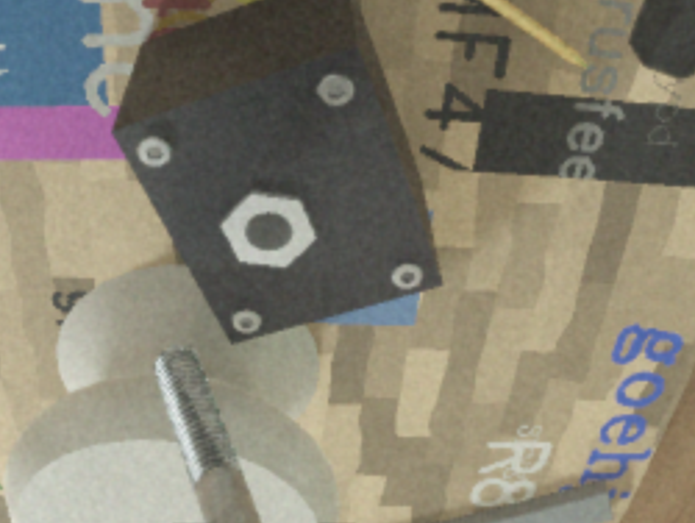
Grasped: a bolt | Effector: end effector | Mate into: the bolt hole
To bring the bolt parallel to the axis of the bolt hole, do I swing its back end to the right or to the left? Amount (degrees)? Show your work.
Tip at (175, 360)
30 mm back along its center line: (223, 495)
If it were straight, that would be at (157, 503)
The difference has a component of 65.2 px to the right
At about 6.84 px/mm, that's 65.2 / 6.84 = 9.5 mm
Its back end leans asin(9.5 / 30) = 18° that way, so its tip points to the left
Final answer: left, 18 degrees
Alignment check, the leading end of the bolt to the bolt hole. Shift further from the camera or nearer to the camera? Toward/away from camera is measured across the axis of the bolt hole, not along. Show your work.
Tip at (175, 360), bolt hole at (268, 231)
Gap along the axis ≈ 16.7 mm
Pushed straight in, it lands at (184, 297)
Its miss has a component of 73.1 px further from the camera
Scale that way ≈ 4.45 px/mm
Offset = 73.1 / 4.45 = 16.4 mm
Final answer: nearer
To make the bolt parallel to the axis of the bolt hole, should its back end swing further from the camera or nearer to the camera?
further
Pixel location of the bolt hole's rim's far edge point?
(266, 250)
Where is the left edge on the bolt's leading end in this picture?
(153, 363)
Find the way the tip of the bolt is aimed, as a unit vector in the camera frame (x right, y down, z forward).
[-0.30, -0.63, 0.71]
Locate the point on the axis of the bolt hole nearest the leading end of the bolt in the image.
(266, 294)
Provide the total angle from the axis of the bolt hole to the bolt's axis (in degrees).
19 degrees
